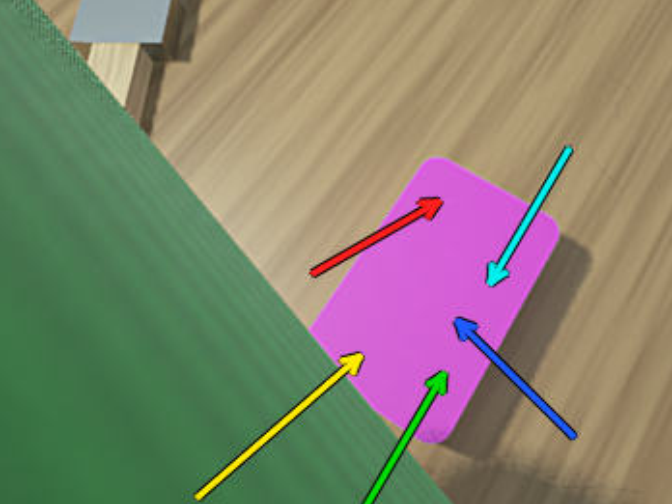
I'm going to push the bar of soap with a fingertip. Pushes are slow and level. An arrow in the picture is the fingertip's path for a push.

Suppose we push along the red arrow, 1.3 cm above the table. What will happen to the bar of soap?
It slides, and turns clockwise by about 15° (seen from above).

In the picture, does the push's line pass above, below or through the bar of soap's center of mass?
Above it

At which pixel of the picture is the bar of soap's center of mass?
(434, 294)

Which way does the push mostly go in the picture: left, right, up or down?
right

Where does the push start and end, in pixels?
From (313, 273) to (438, 202)
